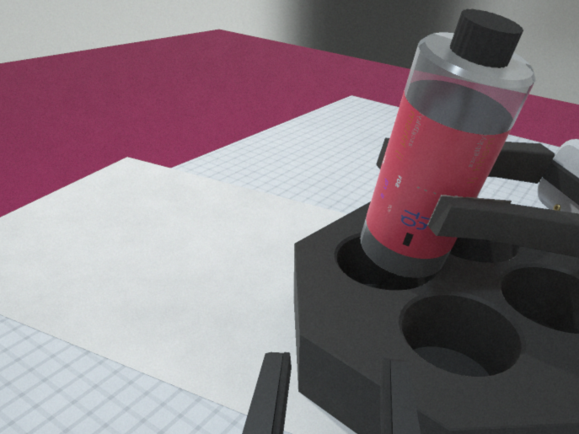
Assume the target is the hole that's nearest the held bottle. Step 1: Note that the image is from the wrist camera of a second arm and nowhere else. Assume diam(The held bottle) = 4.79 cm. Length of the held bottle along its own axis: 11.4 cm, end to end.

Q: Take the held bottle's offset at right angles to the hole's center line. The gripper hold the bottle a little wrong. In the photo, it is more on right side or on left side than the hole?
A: Right side
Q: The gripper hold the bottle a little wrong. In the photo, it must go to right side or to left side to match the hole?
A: Left side
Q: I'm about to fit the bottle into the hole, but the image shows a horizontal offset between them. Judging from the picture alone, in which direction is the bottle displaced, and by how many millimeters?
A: Right, 8 mm.
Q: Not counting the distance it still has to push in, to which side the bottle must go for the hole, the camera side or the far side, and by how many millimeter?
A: To the camera side, 5 mm.
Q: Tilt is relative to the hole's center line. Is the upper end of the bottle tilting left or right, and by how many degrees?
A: Right, 9 degrees
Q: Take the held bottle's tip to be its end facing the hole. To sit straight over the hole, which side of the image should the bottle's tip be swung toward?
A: Right
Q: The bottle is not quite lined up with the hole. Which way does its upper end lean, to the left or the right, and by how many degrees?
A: To the right, 9°
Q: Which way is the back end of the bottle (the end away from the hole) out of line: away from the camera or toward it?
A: Toward it
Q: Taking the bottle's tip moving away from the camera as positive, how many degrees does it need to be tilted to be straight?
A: -6°
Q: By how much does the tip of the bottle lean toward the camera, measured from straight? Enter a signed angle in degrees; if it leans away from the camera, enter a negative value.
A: -6°
